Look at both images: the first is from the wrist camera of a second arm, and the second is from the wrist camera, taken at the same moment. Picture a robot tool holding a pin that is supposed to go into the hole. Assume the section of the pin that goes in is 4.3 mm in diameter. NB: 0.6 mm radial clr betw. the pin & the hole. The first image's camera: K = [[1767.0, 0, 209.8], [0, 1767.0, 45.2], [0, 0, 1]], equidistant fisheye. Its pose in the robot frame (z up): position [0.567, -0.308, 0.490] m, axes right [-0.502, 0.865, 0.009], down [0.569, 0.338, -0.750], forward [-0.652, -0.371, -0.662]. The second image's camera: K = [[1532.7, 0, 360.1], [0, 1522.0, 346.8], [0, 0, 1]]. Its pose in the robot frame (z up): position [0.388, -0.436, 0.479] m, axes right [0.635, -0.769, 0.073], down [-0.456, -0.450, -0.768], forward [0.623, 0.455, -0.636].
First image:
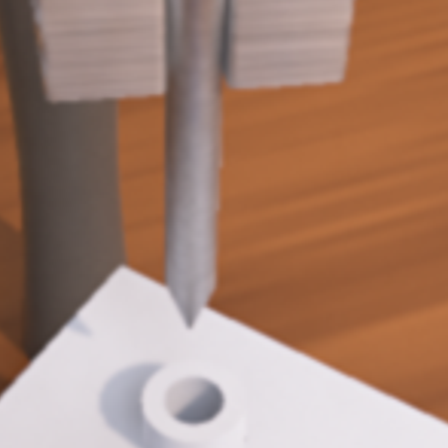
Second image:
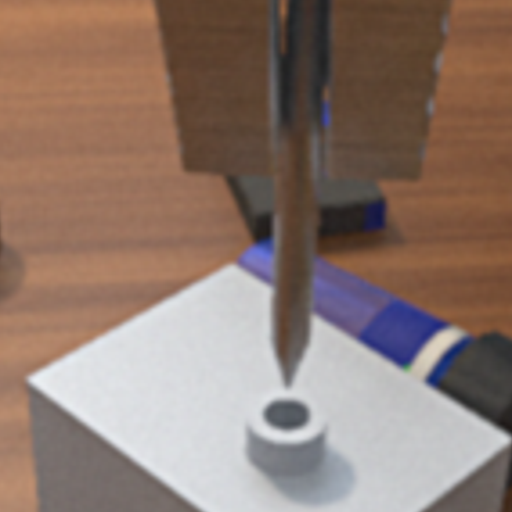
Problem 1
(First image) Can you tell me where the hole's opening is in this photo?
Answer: (194, 400)

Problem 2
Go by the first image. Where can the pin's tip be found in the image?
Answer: (189, 326)

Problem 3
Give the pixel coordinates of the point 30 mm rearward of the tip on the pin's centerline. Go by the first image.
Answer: (194, 85)

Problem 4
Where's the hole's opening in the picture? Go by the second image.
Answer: (286, 414)

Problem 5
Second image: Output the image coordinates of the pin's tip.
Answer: (287, 387)

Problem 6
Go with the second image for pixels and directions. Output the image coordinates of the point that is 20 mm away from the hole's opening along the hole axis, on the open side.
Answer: (294, 271)

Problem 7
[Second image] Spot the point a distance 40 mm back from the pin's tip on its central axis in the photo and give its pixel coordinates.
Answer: (306, 45)

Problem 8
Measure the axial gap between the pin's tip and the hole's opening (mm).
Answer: 6.7 mm

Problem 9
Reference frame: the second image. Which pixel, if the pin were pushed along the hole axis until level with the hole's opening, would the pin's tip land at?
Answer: (284, 433)

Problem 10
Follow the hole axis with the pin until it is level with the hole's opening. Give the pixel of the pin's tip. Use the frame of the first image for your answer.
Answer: (189, 373)

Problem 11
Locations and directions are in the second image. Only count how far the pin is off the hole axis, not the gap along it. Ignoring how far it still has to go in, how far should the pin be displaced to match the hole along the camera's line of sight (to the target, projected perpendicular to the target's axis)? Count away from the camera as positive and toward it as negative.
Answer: +3.1 mm

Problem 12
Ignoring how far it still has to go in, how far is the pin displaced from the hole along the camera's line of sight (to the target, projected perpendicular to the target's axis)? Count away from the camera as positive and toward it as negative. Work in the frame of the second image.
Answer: -3.1 mm

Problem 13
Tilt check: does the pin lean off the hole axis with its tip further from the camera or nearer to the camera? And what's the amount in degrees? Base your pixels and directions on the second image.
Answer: Nearer, 3.0 degrees

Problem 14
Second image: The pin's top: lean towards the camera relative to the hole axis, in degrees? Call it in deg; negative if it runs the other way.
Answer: -3.0
